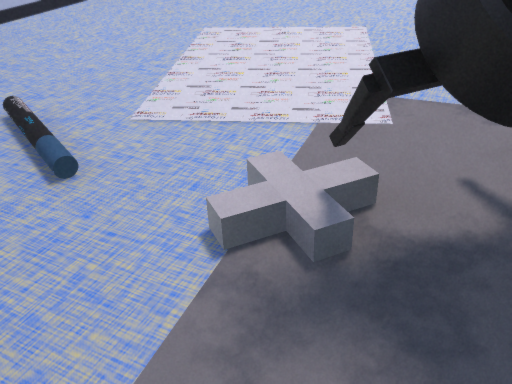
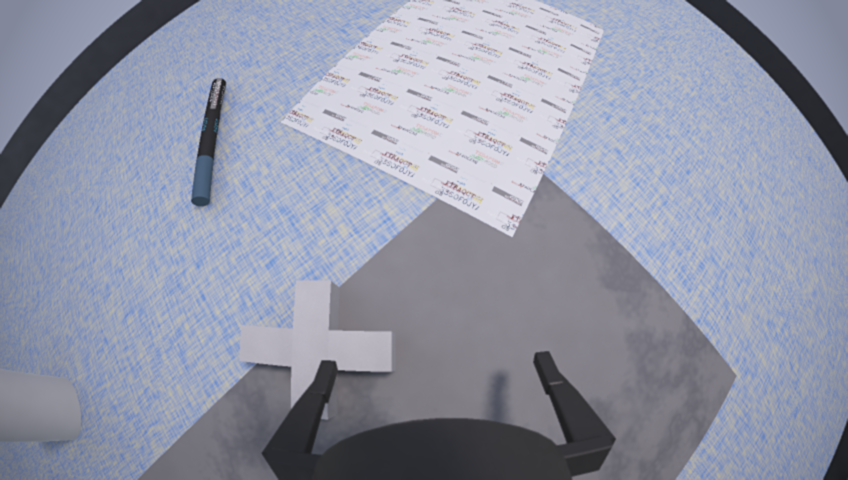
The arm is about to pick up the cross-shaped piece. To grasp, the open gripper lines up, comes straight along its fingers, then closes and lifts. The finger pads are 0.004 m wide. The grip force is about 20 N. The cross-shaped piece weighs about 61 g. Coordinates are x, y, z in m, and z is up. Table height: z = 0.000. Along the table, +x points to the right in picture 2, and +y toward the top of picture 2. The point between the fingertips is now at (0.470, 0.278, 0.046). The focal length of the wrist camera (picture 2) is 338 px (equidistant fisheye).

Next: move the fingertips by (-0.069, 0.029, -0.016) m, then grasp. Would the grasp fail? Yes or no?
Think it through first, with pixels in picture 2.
Open fingertips: (238, 305) and (393, 306)
Their height above the table: 0.029 m
Way in: clear.
Between the pads: nothing. They close 0.011 m short of it.
Answer: Yes
